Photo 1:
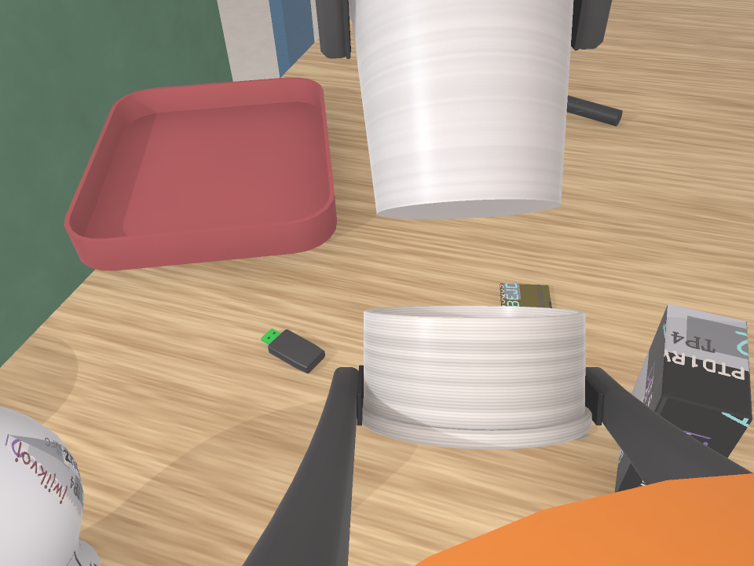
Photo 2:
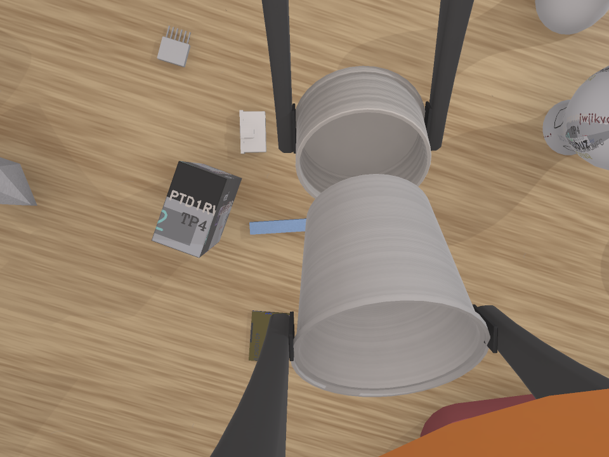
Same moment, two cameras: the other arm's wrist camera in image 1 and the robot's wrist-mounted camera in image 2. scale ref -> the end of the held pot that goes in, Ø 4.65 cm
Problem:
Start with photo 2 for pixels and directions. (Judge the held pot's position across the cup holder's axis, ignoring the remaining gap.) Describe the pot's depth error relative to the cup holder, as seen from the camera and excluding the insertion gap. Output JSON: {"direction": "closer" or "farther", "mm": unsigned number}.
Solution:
{"direction": "farther", "mm": 4.8}
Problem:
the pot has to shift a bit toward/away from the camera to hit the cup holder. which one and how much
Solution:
toward, 4.8 mm
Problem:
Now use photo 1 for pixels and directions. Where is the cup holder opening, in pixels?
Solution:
(471, 310)
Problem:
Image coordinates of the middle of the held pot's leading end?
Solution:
(467, 210)
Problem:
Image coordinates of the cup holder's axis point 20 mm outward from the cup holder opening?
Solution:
(471, 230)
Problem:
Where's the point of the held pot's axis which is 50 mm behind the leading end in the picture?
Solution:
(460, 15)
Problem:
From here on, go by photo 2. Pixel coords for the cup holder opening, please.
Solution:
(362, 165)
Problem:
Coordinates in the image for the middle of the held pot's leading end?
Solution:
(368, 220)
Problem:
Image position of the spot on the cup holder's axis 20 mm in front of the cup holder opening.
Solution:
(366, 201)
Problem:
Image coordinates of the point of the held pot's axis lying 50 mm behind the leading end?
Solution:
(386, 339)
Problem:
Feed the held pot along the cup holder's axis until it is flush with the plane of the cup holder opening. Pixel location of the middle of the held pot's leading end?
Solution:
(363, 174)
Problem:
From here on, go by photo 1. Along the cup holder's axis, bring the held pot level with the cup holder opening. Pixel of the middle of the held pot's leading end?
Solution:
(466, 309)
